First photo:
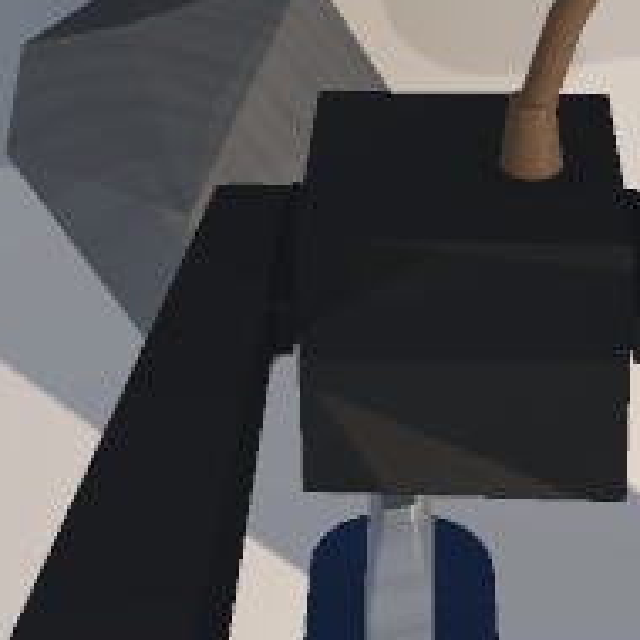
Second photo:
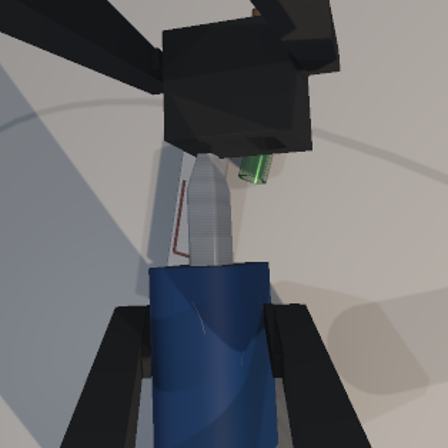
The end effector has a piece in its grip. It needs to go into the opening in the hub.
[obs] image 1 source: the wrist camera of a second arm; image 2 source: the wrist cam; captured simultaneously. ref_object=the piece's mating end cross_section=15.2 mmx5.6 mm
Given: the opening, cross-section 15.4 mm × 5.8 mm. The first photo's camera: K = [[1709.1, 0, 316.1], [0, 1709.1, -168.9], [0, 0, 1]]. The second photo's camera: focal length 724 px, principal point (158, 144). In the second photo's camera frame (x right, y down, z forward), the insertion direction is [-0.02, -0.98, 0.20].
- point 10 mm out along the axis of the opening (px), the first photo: (526, 500)
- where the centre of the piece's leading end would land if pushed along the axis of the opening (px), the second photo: (208, 142)
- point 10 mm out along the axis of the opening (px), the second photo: (269, 191)
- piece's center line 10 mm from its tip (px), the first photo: (399, 569)
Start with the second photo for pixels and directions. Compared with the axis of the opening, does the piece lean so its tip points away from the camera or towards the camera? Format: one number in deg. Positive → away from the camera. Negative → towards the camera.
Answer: -3
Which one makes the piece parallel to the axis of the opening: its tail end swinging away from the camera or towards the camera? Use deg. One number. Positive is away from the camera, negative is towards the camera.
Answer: -3
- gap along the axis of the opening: 2.7 mm
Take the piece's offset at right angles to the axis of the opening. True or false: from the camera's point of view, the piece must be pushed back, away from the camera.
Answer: True
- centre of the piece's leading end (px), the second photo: (208, 155)
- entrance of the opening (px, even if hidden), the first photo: (527, 405)
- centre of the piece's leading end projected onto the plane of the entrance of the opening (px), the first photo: (399, 451)
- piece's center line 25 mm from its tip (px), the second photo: (213, 279)
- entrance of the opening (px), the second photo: (267, 143)
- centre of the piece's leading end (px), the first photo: (399, 478)
